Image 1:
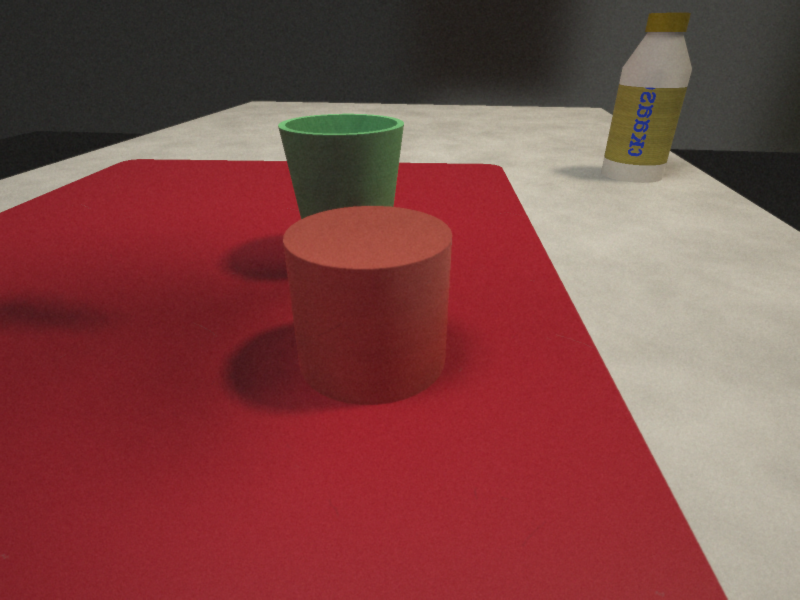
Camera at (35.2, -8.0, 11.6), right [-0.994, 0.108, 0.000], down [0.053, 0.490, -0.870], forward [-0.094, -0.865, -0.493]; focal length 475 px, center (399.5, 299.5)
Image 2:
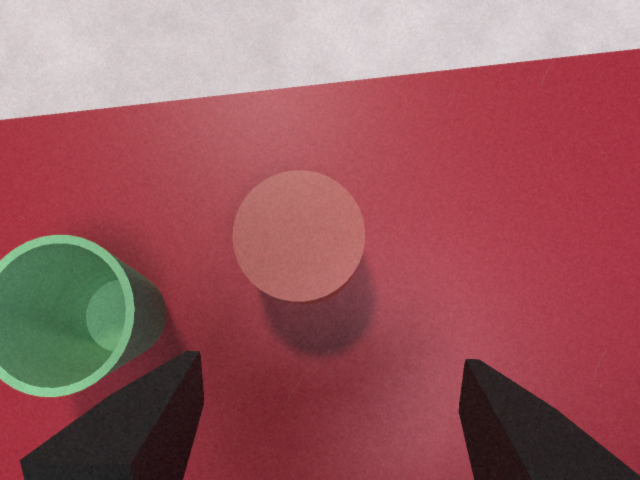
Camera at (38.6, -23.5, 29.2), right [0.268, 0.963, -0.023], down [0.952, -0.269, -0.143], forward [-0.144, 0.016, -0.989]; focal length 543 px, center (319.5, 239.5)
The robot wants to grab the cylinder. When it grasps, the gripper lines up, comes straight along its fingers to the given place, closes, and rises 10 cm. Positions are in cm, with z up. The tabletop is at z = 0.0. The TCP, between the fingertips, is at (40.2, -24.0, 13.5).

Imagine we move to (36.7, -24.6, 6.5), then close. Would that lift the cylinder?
No.
